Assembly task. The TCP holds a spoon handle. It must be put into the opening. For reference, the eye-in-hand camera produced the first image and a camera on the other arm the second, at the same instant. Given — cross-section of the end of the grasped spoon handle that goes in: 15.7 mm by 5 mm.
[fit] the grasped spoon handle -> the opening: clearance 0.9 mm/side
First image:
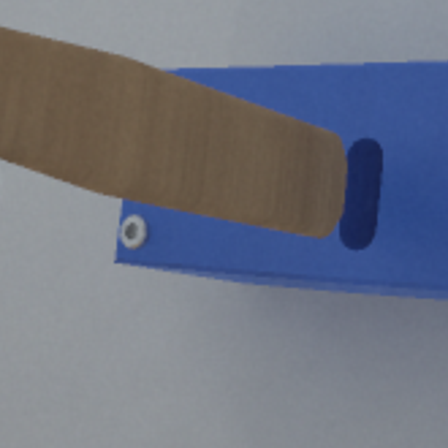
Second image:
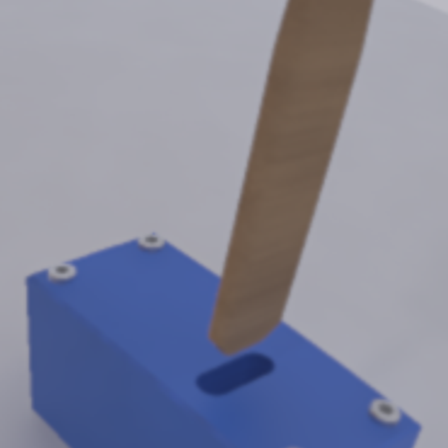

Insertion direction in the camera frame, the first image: [0.53, 0.26, 0.81]
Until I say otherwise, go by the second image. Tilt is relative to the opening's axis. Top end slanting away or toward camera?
toward
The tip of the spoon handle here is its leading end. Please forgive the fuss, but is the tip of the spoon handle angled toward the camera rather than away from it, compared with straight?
No
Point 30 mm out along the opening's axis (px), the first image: (242, 161)
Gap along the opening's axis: 7 mm
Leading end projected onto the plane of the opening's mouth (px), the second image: (235, 373)
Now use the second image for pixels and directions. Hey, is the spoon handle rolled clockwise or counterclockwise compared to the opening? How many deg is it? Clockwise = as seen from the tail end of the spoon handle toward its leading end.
0 degrees
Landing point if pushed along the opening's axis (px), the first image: (360, 194)
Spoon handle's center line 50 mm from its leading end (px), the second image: (310, 86)
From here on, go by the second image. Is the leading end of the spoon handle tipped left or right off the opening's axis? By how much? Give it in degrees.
Left, 4 degrees
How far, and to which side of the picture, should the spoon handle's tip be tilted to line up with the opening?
4° to the right
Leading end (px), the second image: (240, 343)
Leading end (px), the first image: (336, 188)
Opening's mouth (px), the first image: (361, 193)
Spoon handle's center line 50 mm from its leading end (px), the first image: (141, 133)
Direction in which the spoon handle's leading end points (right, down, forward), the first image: [0.43, 0.25, 0.87]
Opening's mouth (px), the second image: (236, 373)
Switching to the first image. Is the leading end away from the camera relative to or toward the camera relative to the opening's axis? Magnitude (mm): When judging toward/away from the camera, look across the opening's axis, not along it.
0 mm
